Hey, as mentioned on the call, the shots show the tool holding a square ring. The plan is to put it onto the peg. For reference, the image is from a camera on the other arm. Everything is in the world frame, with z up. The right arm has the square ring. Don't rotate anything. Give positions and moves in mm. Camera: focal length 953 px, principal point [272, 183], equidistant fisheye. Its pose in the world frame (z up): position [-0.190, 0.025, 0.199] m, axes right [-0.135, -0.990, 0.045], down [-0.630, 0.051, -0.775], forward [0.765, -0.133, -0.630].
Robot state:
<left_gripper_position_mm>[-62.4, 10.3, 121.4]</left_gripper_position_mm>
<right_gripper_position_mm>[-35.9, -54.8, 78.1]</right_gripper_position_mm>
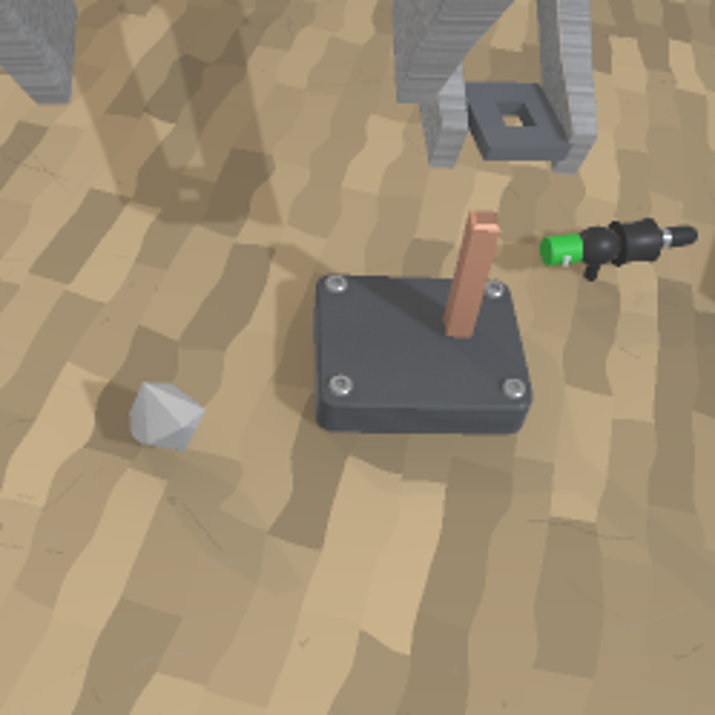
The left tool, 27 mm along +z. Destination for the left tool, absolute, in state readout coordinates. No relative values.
[-62.4, 10.3, 148.4]
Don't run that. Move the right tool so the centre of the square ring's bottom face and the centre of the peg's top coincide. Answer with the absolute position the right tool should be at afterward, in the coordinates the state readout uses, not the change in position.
[-34.3, -55.0, 50.2]
